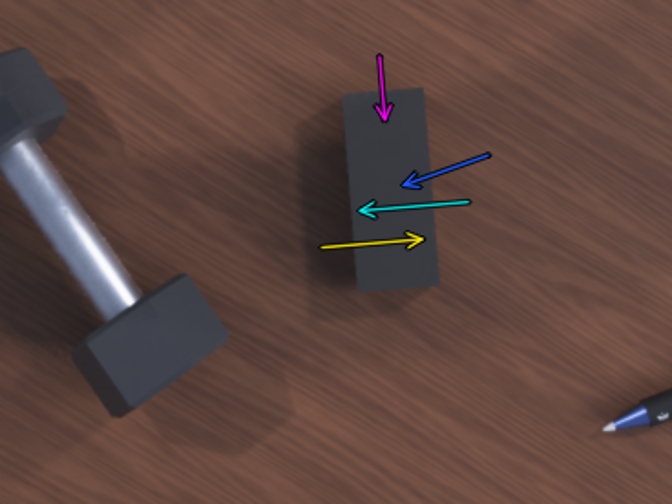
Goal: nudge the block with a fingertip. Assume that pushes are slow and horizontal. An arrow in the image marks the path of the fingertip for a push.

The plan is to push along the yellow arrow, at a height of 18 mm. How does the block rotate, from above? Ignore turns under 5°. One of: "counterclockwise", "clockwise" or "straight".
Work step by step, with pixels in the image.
The push goes from (321, 247) to (422, 239).
In the image, it goes mostly right.
The center of mass is at (390, 189).
The push's line passes below the center of mass.
Pushing right, below the center of mass, turns it counterclockwise.
Answer: counterclockwise
